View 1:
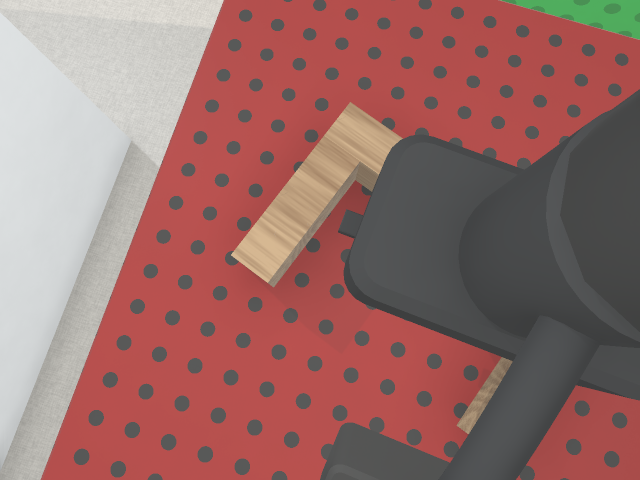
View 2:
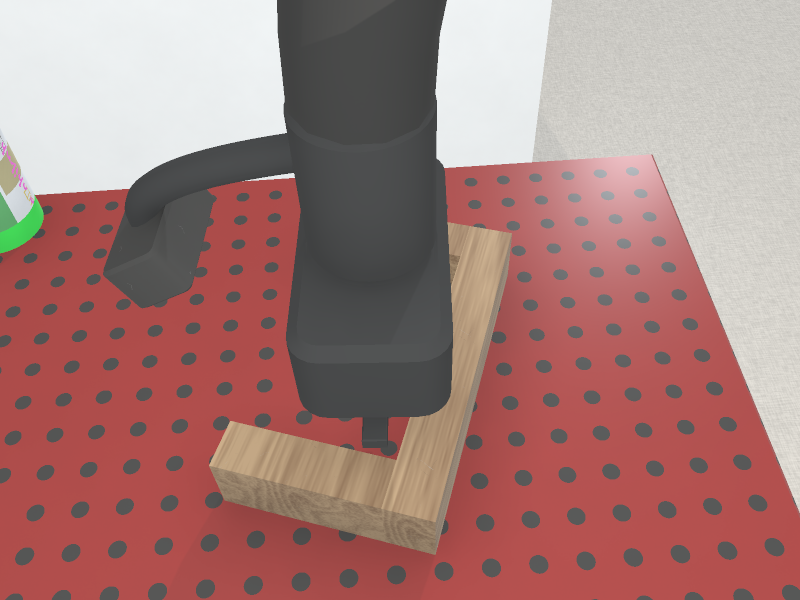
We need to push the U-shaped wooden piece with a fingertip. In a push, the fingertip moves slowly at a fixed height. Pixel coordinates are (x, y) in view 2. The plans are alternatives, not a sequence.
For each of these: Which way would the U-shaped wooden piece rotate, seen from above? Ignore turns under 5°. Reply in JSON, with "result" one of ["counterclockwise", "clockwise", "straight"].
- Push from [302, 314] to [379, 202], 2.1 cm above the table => {"result": "clockwise"}
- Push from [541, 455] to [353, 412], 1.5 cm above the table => {"result": "clockwise"}
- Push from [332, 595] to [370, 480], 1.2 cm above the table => {"result": "straight"}
